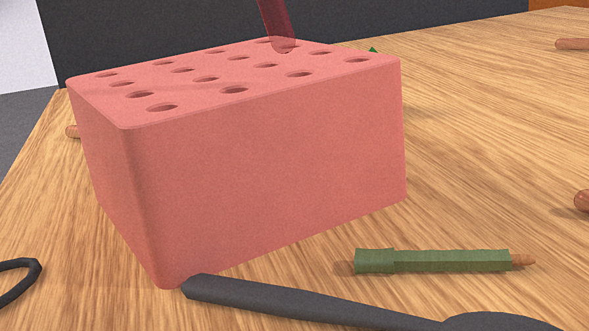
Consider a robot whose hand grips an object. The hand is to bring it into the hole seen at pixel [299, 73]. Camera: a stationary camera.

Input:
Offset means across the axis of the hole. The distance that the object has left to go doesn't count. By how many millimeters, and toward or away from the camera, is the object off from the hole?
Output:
15 mm toward the camera.
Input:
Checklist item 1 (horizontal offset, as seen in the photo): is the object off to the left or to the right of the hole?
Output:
Left
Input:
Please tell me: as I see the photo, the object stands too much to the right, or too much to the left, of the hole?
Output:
Too much to the left
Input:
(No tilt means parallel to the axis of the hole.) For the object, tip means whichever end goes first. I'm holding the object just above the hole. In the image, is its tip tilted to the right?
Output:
Yes
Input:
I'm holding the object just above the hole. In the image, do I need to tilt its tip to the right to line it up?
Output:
No
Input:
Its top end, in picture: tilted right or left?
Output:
left
